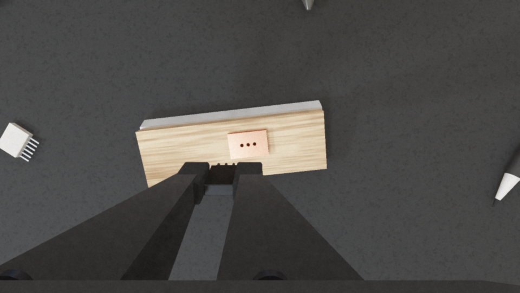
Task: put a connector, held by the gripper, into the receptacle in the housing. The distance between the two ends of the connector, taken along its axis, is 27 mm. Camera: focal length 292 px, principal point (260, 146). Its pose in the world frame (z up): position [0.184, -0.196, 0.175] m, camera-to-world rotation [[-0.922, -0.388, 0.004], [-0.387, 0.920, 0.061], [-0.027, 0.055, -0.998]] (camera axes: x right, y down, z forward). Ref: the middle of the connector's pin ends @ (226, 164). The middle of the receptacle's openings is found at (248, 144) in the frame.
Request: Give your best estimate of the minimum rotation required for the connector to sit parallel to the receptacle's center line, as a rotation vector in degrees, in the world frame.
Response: [2, 1, 0]

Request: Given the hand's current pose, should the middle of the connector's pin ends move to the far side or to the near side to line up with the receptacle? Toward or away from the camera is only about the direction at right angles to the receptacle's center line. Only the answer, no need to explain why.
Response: Near side

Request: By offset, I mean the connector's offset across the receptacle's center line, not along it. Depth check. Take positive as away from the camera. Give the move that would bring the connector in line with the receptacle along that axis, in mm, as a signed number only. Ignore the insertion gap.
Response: -5

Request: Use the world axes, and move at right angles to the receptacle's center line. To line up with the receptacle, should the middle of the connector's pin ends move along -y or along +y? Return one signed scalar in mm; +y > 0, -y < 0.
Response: -6

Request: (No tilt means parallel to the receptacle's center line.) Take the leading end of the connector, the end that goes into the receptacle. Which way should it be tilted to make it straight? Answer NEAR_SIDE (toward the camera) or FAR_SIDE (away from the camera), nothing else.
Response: FAR_SIDE

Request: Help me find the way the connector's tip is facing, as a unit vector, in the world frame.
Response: [0.13, -0.22, -0.97]
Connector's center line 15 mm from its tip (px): (222, 177)
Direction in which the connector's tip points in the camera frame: [-0.01, -0.31, 0.95]
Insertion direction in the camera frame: [0.00, -0.27, 0.96]
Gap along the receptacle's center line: 25 mm
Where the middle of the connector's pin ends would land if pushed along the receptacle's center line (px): (231, 149)
